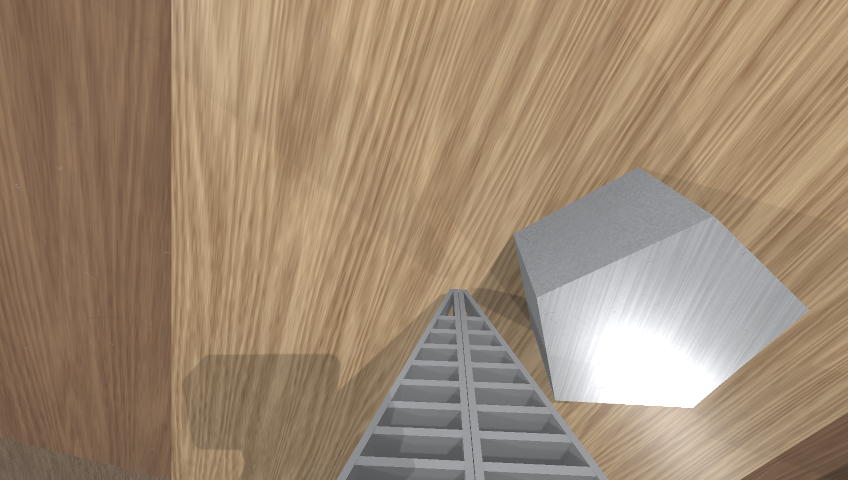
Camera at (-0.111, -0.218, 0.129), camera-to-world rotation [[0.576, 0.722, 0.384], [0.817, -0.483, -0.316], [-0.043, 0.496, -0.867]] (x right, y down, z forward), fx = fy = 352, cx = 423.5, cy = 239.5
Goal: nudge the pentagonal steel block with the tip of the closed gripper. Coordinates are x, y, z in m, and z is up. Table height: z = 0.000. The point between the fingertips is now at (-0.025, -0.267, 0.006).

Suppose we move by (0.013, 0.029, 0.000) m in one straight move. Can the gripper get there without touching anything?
No
